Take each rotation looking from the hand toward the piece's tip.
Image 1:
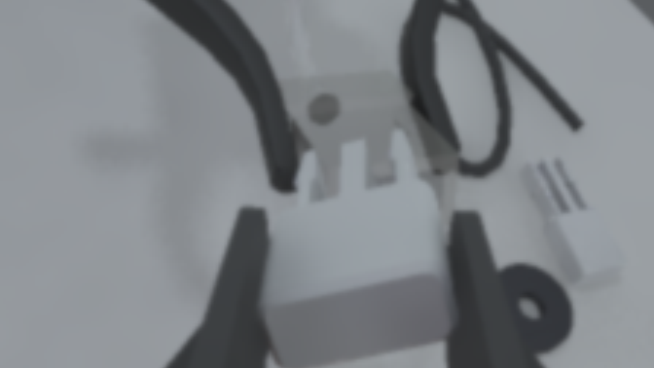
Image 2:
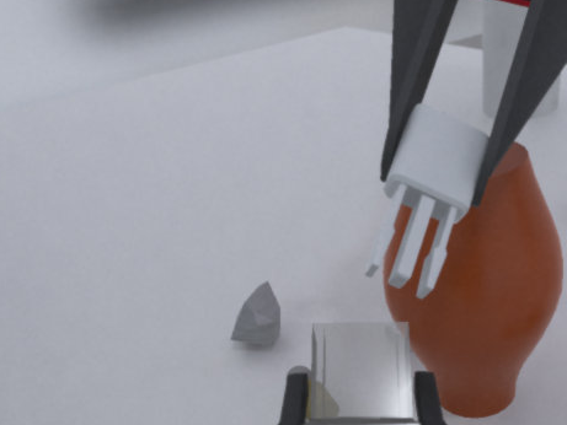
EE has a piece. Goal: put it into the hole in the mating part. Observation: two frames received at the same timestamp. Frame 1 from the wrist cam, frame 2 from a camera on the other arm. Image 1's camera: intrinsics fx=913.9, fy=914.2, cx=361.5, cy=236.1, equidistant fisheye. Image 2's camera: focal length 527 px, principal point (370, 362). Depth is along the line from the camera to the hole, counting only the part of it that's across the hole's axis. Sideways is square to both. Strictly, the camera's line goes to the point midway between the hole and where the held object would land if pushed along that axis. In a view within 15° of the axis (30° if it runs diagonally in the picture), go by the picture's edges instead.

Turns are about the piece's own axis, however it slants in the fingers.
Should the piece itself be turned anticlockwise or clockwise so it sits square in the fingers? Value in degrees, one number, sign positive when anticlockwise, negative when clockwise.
-15.4
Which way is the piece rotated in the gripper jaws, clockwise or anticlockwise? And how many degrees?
anticlockwise, 15.4 degrees
